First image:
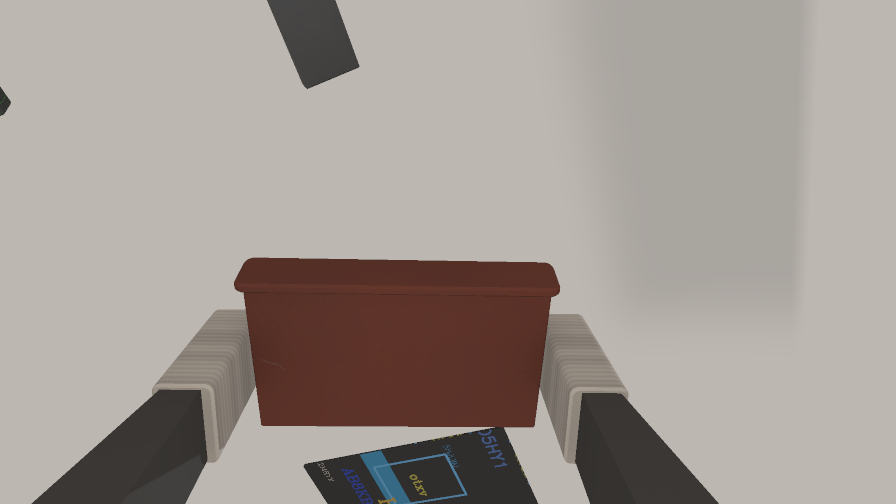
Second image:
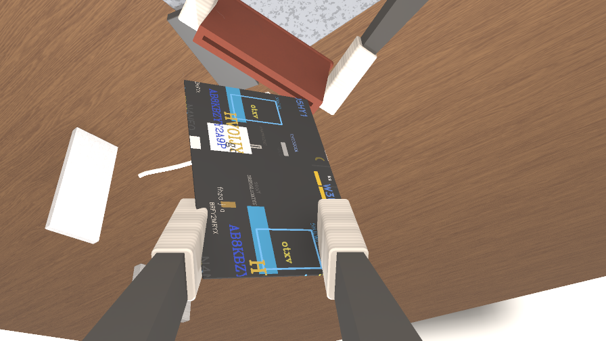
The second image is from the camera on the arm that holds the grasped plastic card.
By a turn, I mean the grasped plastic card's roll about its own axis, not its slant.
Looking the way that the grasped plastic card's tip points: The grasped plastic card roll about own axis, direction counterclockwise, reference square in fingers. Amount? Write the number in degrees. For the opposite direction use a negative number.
-20

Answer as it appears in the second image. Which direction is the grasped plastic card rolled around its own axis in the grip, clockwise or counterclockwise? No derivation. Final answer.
Clockwise

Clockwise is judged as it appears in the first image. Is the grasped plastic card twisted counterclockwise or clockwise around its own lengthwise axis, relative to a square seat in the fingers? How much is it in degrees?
Counterclockwise, 20°

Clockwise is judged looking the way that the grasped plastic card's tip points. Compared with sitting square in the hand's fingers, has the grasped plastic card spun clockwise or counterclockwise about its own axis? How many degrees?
Clockwise, 20°
